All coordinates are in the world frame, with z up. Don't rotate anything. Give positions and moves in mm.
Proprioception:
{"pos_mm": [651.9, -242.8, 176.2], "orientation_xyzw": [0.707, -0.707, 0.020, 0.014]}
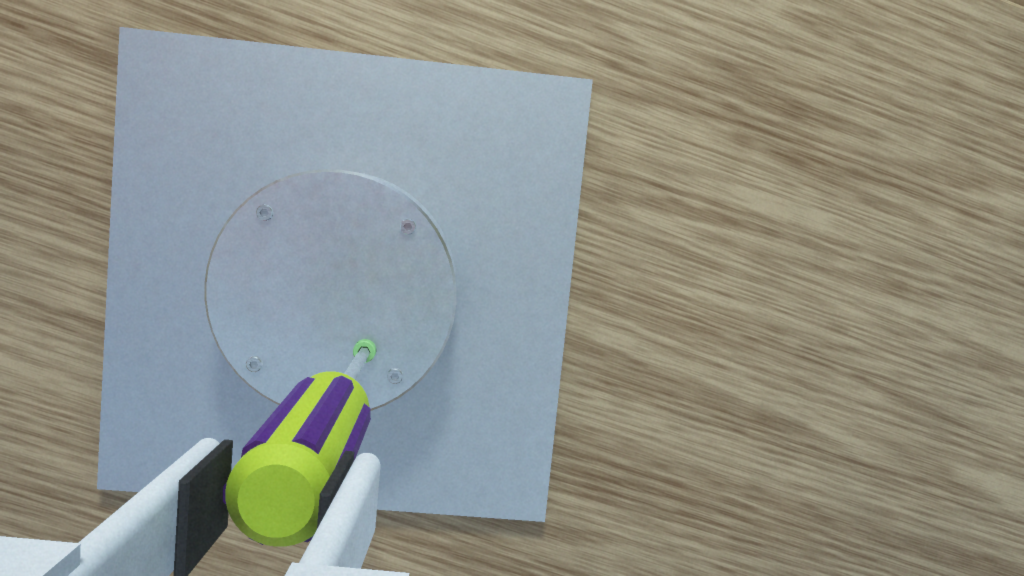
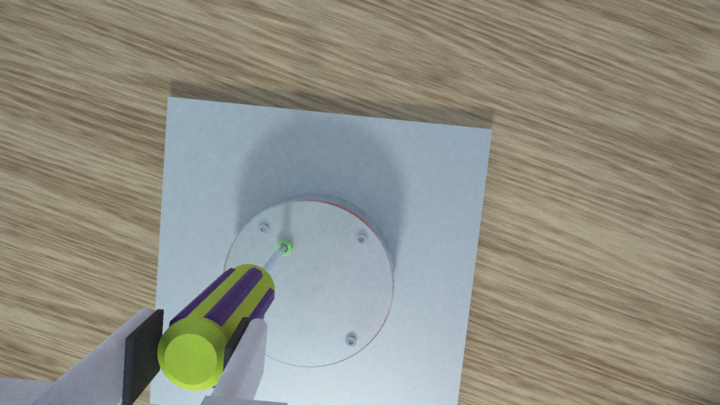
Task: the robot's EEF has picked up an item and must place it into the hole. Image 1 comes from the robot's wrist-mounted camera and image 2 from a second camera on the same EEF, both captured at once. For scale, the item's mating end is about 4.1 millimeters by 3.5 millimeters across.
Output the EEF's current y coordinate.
-242.8
